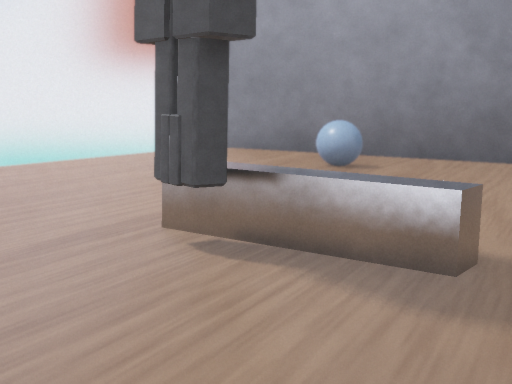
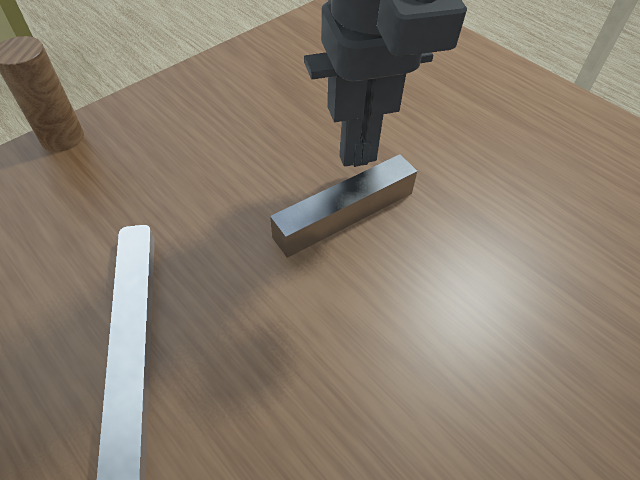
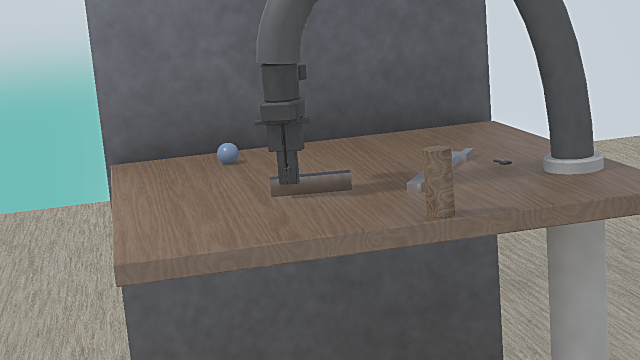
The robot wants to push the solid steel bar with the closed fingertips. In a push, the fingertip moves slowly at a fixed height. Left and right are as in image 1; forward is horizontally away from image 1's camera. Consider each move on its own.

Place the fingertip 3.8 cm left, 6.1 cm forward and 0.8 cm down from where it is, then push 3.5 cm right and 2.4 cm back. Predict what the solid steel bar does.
It slides along with almost no turn.

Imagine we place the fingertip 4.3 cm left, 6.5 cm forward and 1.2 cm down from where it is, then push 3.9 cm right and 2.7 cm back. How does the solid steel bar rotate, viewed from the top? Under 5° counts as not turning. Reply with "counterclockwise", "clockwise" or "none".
none

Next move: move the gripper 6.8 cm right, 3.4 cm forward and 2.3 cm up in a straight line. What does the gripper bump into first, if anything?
The solid steel bar
